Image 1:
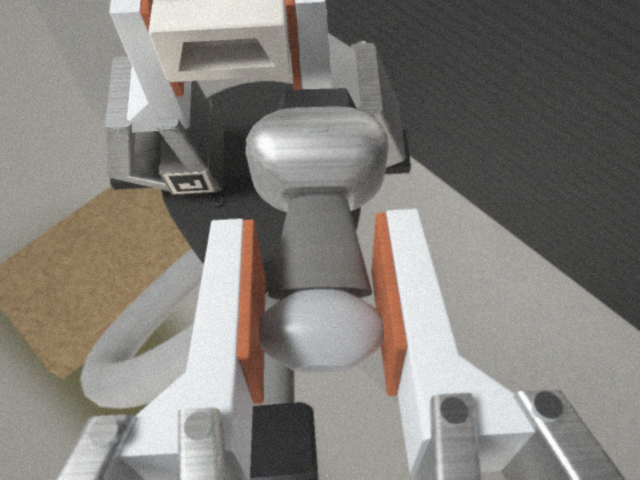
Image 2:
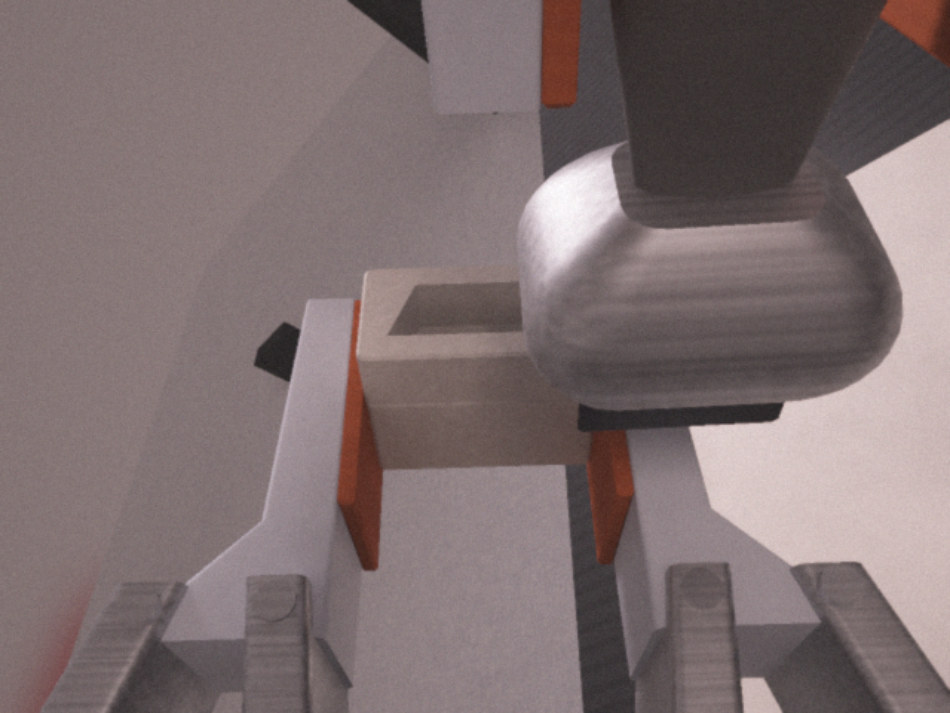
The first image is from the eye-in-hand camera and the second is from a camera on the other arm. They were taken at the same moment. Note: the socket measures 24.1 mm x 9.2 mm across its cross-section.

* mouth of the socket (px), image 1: x=223, y=55
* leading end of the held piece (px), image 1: x=316, y=99
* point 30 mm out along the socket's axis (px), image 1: x=219, y=157
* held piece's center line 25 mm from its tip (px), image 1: x=318, y=177
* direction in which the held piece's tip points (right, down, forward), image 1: [-0.02, -0.89, 0.45]
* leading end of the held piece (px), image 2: x=670, y=400
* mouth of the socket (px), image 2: x=479, y=307
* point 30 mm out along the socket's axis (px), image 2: x=473, y=104
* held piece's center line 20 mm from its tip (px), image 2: x=694, y=276
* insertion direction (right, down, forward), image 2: [0.03, 0.65, 0.76]
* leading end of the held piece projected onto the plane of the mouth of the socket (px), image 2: x=669, y=403
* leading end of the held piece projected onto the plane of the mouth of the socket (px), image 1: x=316, y=97
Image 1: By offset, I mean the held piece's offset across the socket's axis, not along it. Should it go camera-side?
Yes.
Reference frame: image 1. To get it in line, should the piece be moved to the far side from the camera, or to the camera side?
To the camera side, 15 mm.
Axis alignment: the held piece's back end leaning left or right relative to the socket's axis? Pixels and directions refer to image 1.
left
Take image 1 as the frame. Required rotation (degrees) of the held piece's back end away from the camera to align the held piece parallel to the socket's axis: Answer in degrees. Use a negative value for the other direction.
0
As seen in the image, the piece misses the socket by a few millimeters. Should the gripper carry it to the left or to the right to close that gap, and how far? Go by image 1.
To the left, 23 mm
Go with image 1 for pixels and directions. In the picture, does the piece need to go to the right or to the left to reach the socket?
It needs to go to the left.
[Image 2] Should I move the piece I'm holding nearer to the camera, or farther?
I should move it farther.
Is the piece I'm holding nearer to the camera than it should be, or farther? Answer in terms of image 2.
It's nearer than it should be.
